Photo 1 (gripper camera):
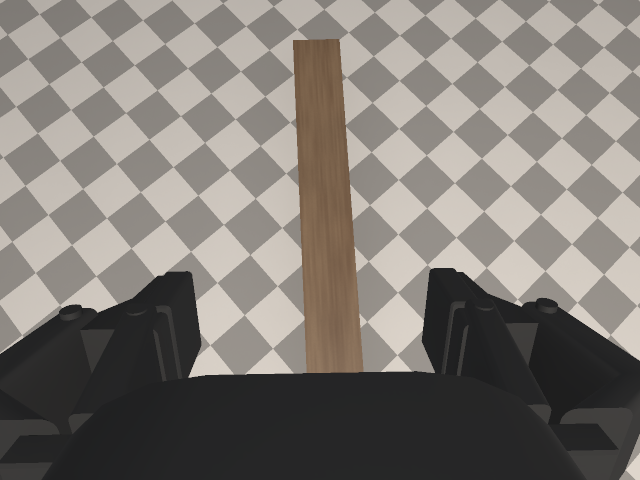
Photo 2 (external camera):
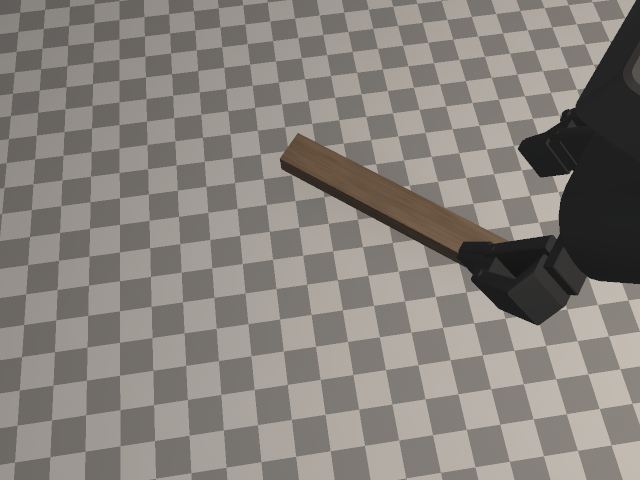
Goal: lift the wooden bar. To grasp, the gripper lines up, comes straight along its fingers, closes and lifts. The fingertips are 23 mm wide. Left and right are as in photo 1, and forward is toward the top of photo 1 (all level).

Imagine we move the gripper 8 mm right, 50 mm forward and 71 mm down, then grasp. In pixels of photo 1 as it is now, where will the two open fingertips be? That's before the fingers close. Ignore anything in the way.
(259, 215) and (395, 214)

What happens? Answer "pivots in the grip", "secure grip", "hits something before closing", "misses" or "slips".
slips

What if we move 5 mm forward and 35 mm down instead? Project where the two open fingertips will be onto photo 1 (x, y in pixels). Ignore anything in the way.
(223, 302) and (399, 300)

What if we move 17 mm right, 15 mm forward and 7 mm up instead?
(252, 255) and (485, 252)
